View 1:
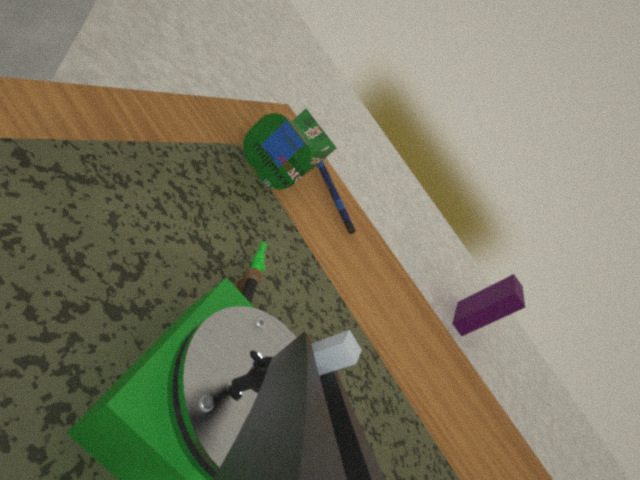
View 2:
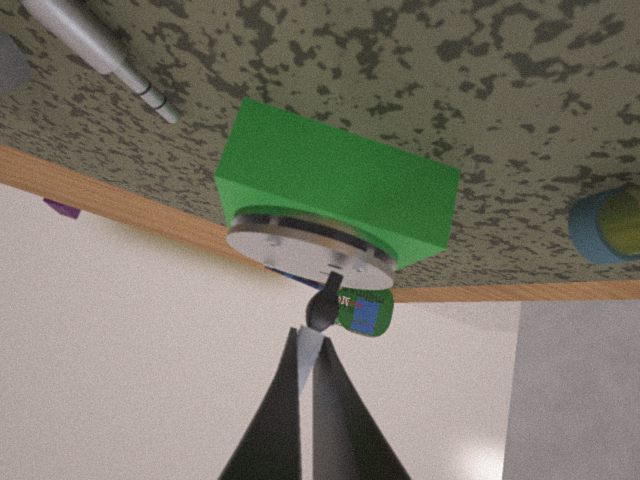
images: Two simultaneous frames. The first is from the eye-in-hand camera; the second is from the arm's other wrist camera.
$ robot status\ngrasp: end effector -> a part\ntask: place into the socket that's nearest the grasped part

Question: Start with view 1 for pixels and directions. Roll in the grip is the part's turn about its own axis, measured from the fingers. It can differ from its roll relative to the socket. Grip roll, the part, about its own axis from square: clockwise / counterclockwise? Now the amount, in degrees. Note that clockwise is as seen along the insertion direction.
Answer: Clockwise, 6 degrees
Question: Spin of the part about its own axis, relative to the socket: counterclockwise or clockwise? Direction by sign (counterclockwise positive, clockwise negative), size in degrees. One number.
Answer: -6
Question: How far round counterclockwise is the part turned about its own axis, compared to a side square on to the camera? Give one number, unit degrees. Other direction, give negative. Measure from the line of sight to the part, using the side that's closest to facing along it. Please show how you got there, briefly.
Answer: Across its tip, its midline runs from (232, 379) to (240, 391)
Square to the camera, that would run from (234, 378) to (238, 393)
So it's rolled about 26° counterclockwise
=> 26
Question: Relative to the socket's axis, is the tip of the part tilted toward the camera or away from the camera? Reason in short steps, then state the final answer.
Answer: Tip at (236, 385)
50 mm back along its center line: (341, 350)
If it were straight, that would be at (328, 334)
The difference has a component of 5.4 px away from the camera
At about 1.67 px/mm, that's 5.4 / 1.67 = 3.2 mm
Its tail end leans asin(3.2 / 50) = 4° that way, so its tip points toward the camera
=> Toward
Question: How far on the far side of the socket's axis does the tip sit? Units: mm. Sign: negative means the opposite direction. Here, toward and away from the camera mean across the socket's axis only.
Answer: -0.1
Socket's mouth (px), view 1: (234, 392)
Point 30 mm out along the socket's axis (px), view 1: (285, 364)
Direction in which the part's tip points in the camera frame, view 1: [-0.80, 0.40, 0.44]
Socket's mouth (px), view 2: (335, 266)
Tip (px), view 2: (337, 273)
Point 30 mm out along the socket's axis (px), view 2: (316, 339)
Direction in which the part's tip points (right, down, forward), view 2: [0.40, -0.88, 0.28]
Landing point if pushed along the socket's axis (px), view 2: (338, 268)
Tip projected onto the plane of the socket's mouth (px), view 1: (232, 387)
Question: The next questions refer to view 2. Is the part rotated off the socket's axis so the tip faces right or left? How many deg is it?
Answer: Right, 8 degrees
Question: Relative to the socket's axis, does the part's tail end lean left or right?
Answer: Left
